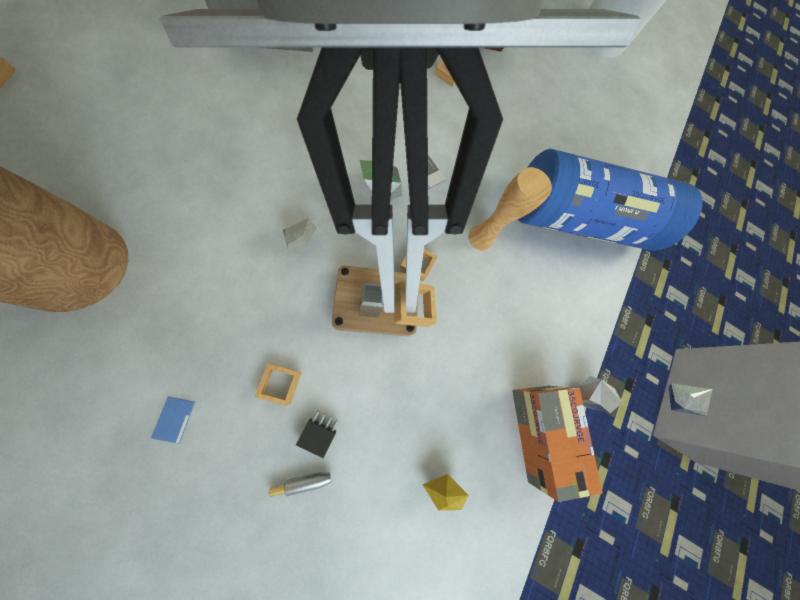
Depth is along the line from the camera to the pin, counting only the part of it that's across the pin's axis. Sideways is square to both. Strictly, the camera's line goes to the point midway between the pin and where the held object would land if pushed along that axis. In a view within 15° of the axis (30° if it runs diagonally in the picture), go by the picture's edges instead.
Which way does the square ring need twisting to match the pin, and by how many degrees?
Clockwise, 4°
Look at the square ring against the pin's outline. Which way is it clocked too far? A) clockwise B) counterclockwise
B
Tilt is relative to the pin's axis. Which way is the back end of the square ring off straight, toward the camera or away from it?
Away from the camera, by 13°.
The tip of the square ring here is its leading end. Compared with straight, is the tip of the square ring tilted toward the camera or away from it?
The tip is tilted 13° toward the camera.
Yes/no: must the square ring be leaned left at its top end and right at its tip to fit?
yes
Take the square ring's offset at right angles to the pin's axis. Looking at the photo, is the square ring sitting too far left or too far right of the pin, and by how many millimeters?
Too far right, 24 mm
